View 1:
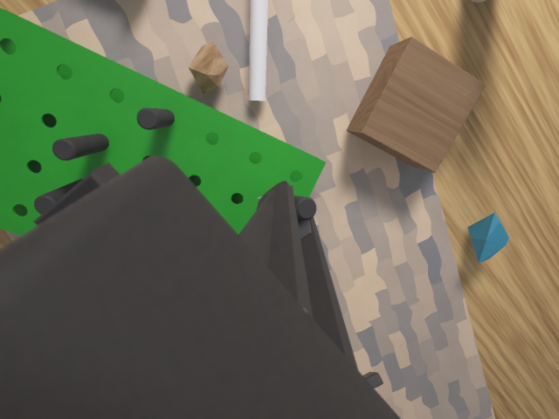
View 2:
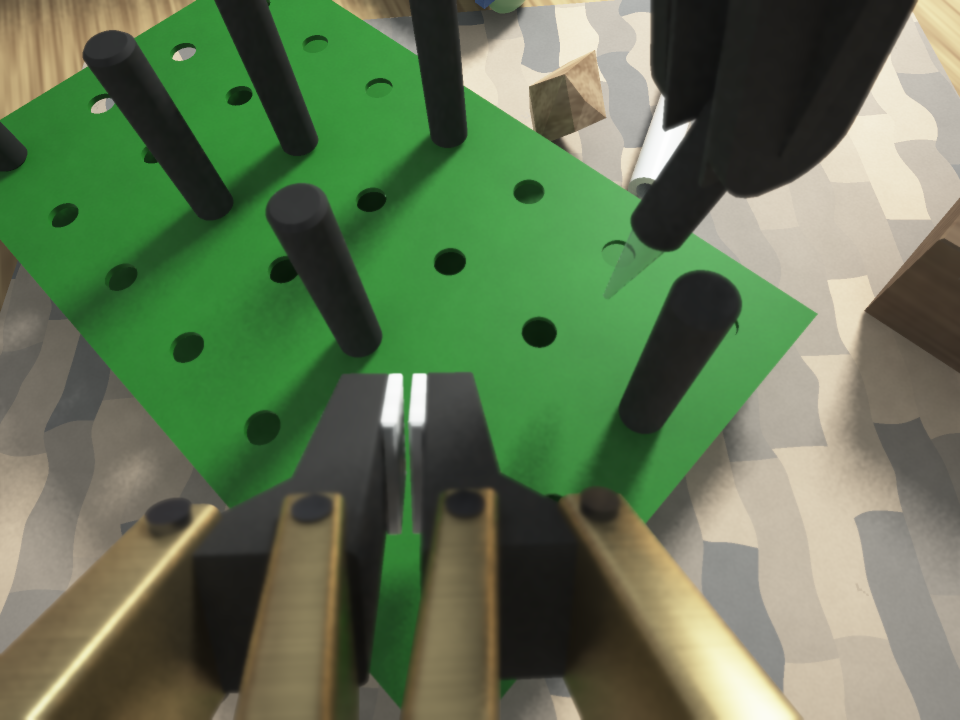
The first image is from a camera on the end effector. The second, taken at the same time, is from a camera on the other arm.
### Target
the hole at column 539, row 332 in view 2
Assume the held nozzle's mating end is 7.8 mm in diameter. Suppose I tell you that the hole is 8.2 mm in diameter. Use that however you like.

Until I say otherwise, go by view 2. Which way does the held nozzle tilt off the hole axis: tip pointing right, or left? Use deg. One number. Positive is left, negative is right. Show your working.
Tip at [606, 296]
30 mm back along its center line: [684, 192]
If it were straight, that would be at [633, 198]
The difference has a component of 51.0 px right
At about 6.31 px/mm, that's 51.0 / 6.31 = 8.1 mm
Its tail end leans asin(8.1 / 30) = 16° that way, so its tip points left
Final answer: 16
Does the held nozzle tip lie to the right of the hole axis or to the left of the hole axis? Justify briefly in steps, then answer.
Tip at [606, 296], hole at [539, 332]
Gap along the axis ≈ 16.7 mm
Pushed straight in, it lands at [596, 333]
Its miss has a component of 56.6 px right
Scale that way ≈ 4.36 px/mm
Offset = 56.6 / 4.36 = 13.0 mm
Final answer: Right
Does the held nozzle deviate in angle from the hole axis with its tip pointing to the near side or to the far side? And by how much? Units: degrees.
Near side, 8°
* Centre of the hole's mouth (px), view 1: [237, 198]
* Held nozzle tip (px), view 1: [258, 199]
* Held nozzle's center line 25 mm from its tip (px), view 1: [272, 201]
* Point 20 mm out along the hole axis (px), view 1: [237, 206]
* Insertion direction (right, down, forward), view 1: [-0.14, -0.26, 0.95]
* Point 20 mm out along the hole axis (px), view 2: [543, 285]
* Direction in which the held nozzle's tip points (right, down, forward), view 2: [-0.25, 0.47, 0.85]
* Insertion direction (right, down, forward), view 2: [0.05, 0.43, 0.90]
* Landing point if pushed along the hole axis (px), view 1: [256, 193]
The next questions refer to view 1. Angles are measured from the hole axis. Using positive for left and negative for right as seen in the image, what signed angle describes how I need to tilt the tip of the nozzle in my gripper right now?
-15°
